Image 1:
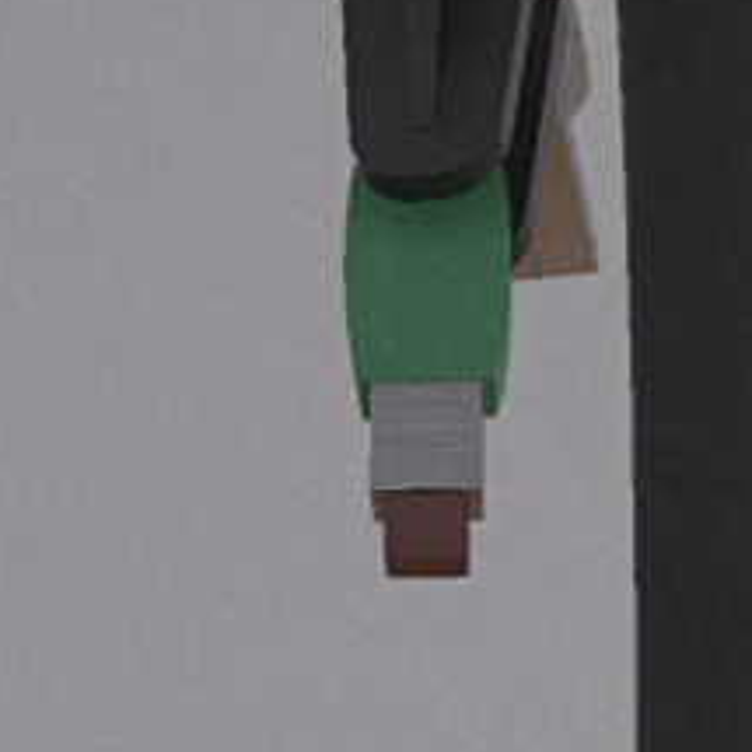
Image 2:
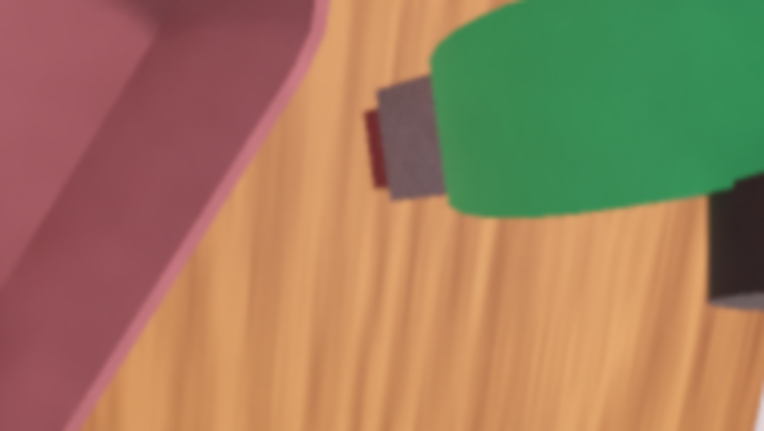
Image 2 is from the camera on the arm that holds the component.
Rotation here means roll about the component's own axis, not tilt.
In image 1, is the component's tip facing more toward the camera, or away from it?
Toward
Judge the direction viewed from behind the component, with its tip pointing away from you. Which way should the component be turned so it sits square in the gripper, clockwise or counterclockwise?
Clockwise
